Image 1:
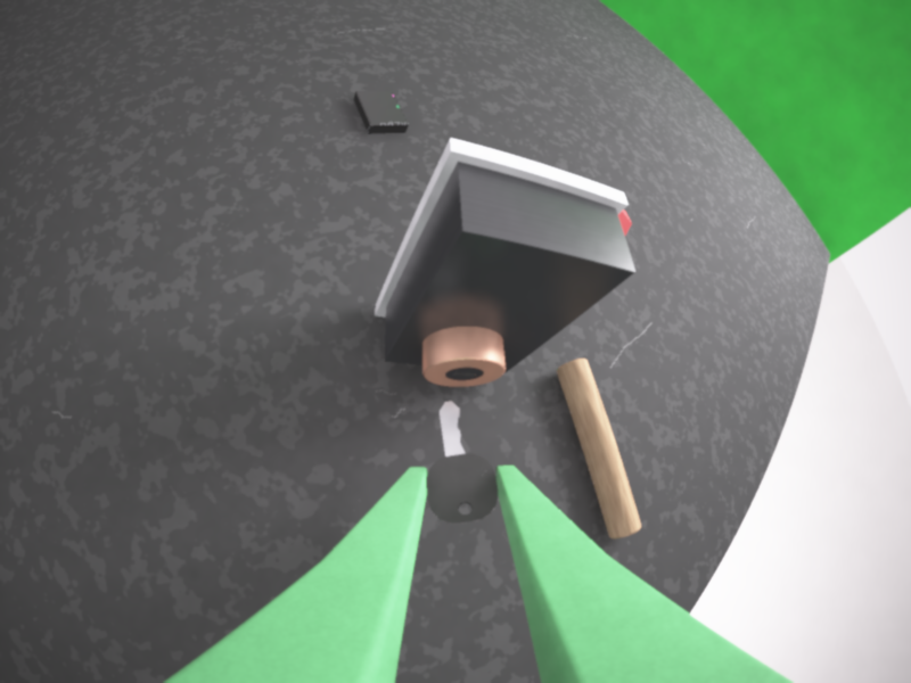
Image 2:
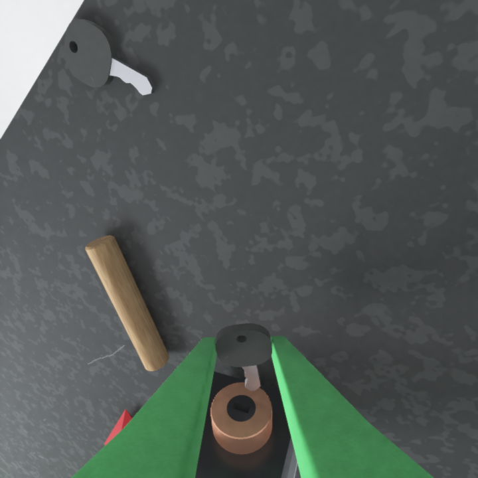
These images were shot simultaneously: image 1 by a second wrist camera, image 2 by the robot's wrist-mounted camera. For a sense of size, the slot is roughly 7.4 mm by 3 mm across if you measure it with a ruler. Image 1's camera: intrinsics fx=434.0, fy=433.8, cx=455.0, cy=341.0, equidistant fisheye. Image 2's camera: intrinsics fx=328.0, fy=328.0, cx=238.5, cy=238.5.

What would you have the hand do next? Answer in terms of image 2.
Tilt the held key's rear end 6 degrees right and 7 degrees away from the camera, pivoting on its tip. Twist it 21 degrees clockwise, as seen from its rear end. Move the held key 5.7 mm left and 2.8 mm toward the camera. Then push it straight in.
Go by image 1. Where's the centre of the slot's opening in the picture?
(464, 374)
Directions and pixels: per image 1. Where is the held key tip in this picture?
(448, 403)
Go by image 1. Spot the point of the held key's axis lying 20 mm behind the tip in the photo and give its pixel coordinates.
(457, 461)
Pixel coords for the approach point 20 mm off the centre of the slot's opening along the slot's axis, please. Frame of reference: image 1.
(467, 433)
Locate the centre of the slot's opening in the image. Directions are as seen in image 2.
(241, 407)
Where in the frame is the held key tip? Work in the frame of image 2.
(253, 388)
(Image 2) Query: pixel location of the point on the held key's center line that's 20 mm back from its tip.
(247, 360)
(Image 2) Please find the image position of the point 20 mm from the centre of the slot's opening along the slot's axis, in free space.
(239, 376)
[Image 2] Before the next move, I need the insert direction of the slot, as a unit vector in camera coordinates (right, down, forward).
[0.05, 0.89, 0.46]
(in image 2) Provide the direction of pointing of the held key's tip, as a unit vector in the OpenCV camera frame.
[0.15, 0.81, 0.56]
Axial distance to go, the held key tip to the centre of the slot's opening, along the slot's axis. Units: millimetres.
8.8 mm
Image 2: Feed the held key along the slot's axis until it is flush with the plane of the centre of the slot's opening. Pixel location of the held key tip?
(253, 401)
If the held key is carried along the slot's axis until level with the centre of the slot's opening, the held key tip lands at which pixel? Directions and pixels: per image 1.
(447, 377)
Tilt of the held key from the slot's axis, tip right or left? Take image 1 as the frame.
Left
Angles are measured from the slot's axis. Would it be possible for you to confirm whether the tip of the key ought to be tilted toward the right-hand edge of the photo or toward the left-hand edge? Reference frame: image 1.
It ought to be tilted toward the right-hand edge.
